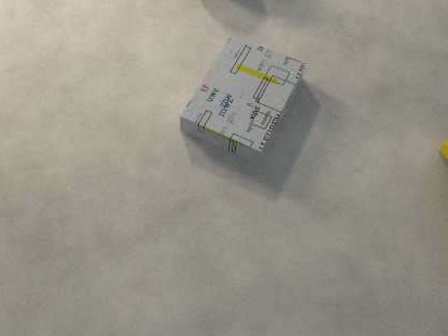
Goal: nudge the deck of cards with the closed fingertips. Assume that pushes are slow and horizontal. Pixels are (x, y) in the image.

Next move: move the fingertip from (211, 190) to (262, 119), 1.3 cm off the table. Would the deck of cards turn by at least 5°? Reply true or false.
true
